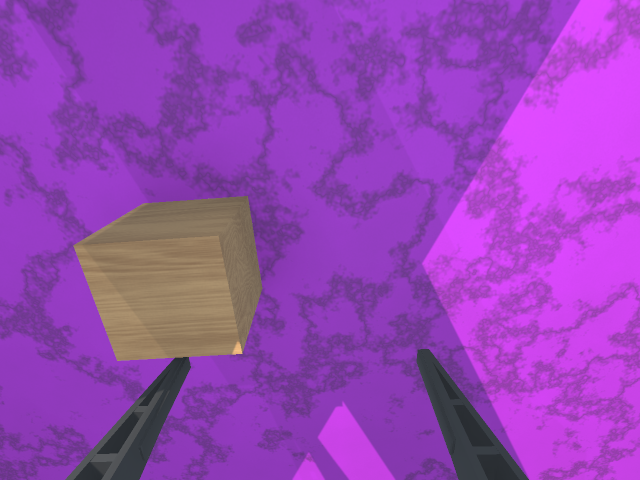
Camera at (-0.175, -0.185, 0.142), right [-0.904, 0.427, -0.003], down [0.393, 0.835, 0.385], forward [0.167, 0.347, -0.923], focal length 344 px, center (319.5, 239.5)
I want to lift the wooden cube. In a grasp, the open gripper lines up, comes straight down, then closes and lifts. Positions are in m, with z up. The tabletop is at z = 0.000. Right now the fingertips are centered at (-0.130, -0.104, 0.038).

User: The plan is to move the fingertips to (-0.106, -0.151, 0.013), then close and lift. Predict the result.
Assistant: It's held firmly, and lifts cleanly.

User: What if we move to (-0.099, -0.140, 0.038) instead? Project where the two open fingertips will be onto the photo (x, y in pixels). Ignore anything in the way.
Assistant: (65, 318) and (304, 312)
